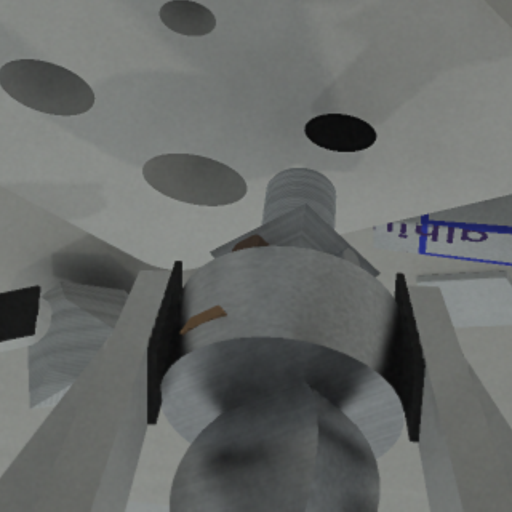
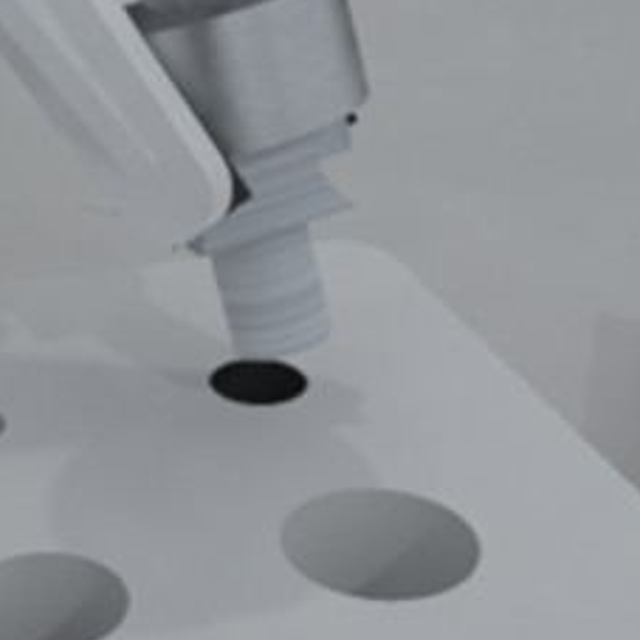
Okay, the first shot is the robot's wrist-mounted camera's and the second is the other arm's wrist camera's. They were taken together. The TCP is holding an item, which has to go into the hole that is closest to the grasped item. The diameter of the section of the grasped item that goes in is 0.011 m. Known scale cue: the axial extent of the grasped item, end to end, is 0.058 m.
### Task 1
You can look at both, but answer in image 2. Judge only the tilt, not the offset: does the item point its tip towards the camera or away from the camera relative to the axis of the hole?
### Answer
towards

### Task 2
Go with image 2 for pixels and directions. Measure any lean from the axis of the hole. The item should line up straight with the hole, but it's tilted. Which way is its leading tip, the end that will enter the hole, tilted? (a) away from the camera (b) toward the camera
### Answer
b

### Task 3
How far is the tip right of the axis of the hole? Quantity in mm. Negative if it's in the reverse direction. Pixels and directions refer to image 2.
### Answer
2.7

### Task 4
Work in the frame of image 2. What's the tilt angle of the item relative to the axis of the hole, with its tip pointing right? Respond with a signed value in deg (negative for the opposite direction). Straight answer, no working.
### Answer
15

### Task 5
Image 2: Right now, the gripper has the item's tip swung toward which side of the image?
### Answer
Right

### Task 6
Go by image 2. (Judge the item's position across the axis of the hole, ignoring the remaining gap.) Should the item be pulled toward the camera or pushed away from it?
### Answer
pushed

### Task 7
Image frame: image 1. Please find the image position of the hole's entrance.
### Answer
[340, 133]

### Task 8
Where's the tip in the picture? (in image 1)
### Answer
[301, 191]

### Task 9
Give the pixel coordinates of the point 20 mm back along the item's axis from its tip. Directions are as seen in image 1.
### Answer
[291, 293]

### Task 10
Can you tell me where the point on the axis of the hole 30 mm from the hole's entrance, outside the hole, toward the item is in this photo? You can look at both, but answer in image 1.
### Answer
[318, 316]

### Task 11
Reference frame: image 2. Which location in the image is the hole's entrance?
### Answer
[258, 381]

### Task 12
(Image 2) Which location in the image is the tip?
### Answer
[284, 341]

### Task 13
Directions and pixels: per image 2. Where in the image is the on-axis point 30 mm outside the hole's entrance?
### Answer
[263, 136]

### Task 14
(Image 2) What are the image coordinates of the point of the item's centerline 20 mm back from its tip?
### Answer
[239, 168]

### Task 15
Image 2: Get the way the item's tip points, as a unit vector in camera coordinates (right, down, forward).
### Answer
[0.27, 0.94, 0.22]

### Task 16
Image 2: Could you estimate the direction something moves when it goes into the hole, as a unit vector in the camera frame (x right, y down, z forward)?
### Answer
[0.03, 0.92, 0.40]

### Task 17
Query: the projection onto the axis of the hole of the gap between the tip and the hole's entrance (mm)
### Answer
8.6

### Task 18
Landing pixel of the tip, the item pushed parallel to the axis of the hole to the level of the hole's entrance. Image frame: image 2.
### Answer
[282, 409]

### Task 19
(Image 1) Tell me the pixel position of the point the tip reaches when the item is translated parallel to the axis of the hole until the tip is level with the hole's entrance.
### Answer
[308, 145]

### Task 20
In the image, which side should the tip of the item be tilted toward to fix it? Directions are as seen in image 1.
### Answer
Right

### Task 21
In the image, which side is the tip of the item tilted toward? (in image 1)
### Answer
Left

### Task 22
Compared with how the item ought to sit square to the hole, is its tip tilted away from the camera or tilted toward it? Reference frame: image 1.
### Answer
Away from the camera

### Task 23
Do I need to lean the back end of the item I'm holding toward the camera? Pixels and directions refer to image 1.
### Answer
No.

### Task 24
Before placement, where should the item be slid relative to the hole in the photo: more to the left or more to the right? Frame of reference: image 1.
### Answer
It should be slid more to the right.
